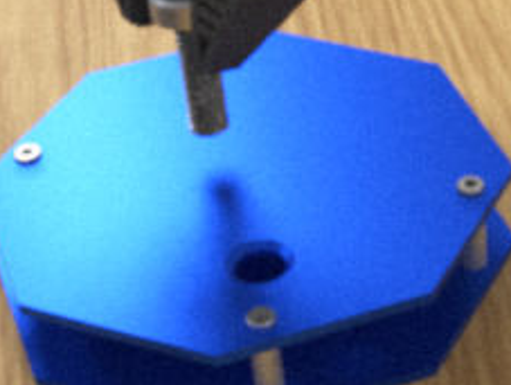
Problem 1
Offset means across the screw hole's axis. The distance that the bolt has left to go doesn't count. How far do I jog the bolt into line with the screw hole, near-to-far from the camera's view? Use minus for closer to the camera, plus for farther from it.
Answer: -34.2 mm
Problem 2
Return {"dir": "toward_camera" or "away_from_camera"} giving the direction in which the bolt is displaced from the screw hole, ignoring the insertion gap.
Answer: {"dir": "away_from_camera"}
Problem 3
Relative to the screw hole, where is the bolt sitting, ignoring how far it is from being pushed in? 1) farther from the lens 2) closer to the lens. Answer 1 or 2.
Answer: 1
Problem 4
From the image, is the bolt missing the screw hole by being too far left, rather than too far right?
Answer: Yes
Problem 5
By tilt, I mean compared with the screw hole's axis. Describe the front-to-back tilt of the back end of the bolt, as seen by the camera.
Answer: Leaning away from the camera
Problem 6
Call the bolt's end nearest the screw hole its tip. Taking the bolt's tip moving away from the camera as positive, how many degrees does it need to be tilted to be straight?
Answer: 6°
